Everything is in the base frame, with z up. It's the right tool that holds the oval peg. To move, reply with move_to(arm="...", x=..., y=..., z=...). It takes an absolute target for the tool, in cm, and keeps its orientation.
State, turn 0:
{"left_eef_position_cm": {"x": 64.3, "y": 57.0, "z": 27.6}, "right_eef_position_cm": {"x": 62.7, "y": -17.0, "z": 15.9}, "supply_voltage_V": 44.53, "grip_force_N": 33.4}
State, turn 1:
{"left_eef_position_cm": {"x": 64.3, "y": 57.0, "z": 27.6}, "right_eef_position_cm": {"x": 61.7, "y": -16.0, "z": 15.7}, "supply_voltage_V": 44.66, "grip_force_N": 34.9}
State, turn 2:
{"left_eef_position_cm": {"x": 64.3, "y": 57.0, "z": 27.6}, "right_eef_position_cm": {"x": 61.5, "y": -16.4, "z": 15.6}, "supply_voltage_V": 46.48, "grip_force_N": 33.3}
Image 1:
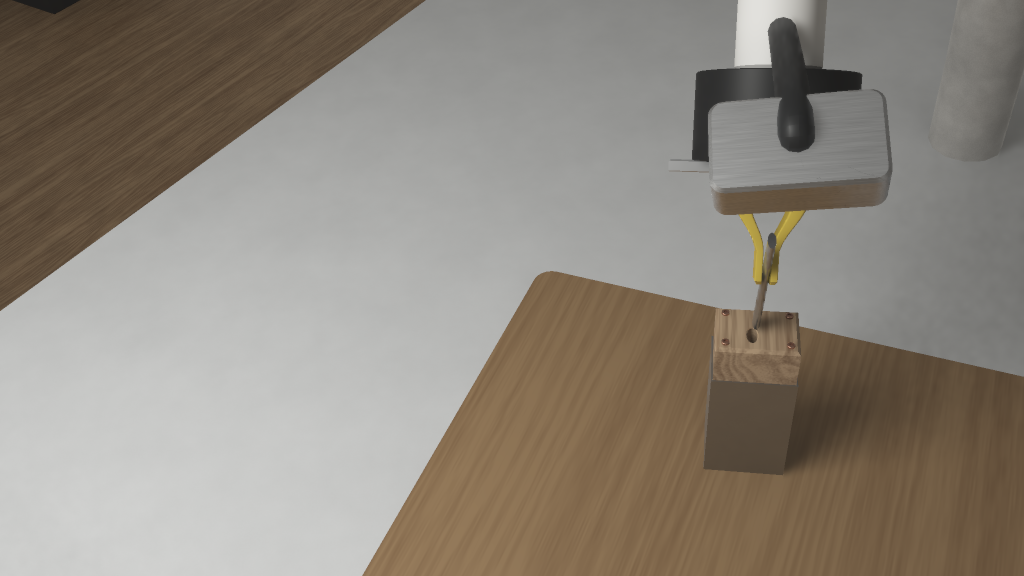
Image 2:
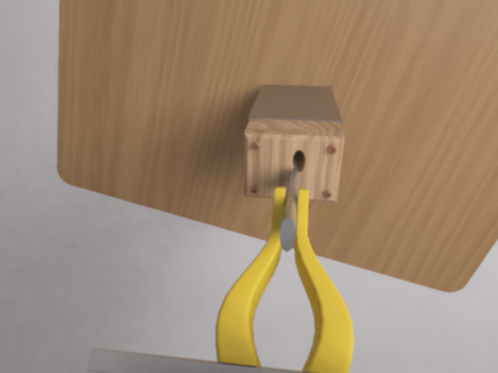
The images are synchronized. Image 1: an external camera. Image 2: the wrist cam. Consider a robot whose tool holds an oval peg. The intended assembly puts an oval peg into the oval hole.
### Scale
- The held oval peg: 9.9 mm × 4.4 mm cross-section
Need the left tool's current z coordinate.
27.6

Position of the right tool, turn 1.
{"x": 61.7, "y": -16.0, "z": 15.7}

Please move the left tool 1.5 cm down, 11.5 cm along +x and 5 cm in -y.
move_to(arm="left", x=75.8, y=52.0, z=26.1)

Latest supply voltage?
46.48 V
